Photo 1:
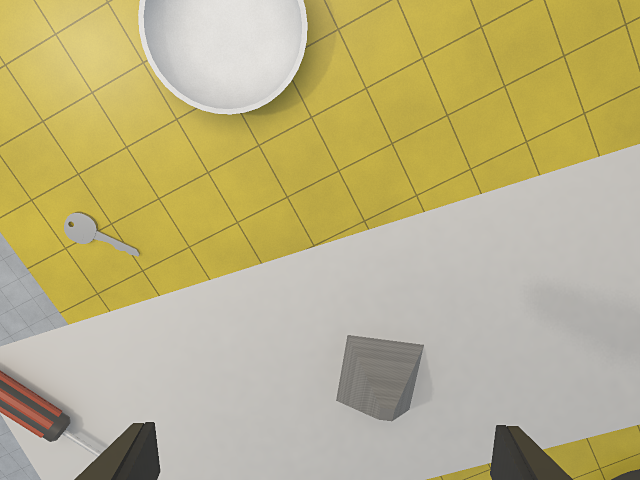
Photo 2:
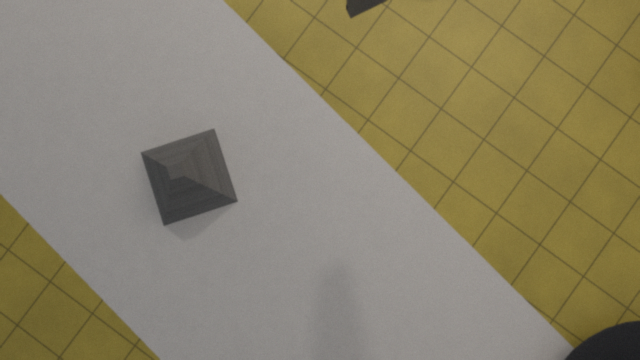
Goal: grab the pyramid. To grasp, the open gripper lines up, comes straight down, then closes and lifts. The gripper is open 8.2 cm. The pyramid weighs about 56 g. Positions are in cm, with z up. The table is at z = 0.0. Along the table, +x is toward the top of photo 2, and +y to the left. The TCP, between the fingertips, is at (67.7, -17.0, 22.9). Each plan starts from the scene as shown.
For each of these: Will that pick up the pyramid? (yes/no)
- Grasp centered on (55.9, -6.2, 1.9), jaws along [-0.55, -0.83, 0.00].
no
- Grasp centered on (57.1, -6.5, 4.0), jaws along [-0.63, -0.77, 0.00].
no
